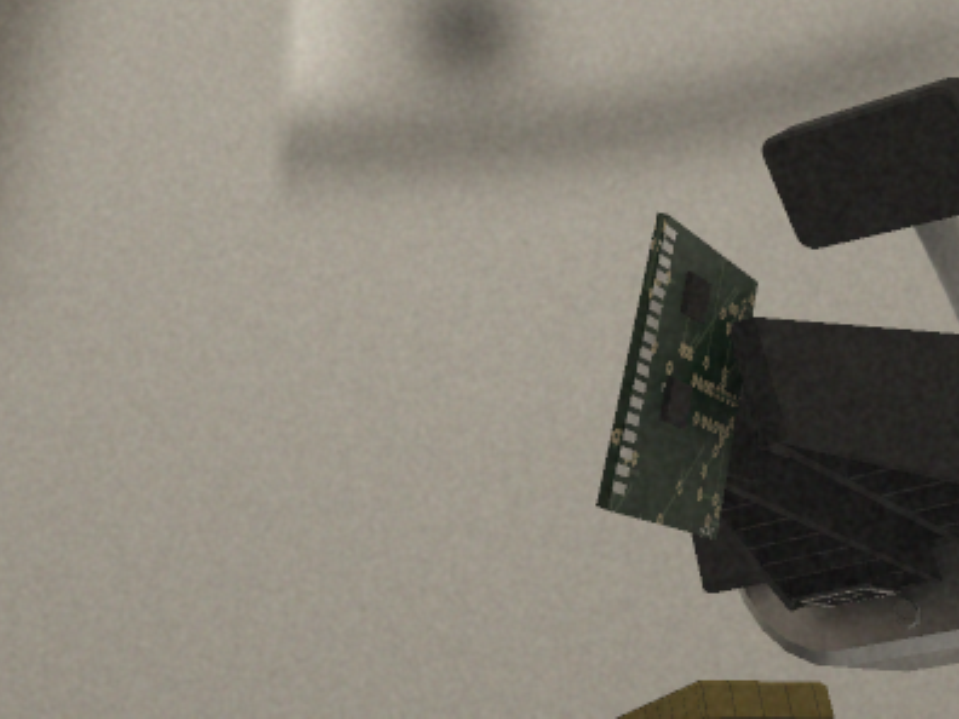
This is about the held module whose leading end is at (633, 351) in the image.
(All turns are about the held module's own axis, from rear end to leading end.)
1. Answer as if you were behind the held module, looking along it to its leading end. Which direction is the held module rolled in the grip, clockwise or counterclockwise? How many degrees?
28° counterclockwise

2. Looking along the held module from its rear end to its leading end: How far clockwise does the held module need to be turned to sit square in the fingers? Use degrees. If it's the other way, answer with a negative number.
28

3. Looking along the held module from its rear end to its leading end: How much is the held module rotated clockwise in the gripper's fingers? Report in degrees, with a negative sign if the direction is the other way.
-28
